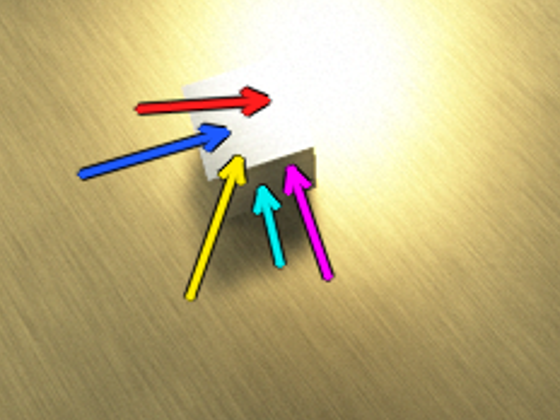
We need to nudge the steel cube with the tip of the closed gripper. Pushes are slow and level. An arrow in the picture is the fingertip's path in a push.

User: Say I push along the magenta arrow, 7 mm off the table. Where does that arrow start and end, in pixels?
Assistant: From (328, 276) to (291, 169)

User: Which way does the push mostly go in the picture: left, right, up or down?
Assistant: up

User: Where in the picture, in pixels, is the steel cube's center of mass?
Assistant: (251, 138)

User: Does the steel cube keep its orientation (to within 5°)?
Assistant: No
